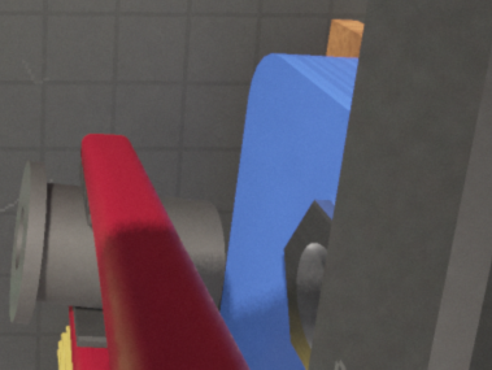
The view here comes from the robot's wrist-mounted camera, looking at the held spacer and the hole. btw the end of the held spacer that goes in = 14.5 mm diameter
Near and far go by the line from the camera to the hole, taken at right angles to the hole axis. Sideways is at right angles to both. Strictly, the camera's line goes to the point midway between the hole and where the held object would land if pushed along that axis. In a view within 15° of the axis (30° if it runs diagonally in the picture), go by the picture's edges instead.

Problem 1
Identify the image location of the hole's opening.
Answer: (320,302)
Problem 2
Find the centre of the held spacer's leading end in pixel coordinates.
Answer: (205,258)
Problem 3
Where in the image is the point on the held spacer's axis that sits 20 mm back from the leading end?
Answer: (54,242)
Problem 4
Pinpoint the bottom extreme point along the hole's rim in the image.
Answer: (327,365)
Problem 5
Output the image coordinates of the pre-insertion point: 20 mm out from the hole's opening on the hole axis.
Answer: (172,297)
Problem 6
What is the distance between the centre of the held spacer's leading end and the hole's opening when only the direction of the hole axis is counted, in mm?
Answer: 16 mm
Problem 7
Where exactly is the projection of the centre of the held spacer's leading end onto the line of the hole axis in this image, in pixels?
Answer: (200,298)
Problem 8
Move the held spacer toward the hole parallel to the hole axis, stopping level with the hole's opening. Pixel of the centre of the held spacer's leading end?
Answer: (326,263)
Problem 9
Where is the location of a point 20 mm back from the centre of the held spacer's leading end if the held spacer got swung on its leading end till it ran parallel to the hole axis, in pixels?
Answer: (53,252)
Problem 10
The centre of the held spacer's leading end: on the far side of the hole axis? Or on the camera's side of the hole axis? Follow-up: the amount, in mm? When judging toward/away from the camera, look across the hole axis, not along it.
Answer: camera's side, 3 mm
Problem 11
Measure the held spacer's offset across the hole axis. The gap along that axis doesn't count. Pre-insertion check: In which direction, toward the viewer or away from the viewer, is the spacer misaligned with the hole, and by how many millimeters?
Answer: Toward the viewer, 3 mm
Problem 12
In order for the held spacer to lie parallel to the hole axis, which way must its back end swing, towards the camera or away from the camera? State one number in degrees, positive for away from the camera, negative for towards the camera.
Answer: 2
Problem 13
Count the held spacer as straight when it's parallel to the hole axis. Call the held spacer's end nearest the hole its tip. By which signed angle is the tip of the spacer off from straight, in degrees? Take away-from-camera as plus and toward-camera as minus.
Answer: +2°
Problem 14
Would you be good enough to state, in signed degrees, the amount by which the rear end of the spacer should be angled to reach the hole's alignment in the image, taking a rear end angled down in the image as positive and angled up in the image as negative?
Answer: +4°
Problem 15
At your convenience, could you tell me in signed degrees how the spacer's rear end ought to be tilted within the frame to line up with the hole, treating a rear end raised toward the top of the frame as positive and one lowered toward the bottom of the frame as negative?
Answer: -4°
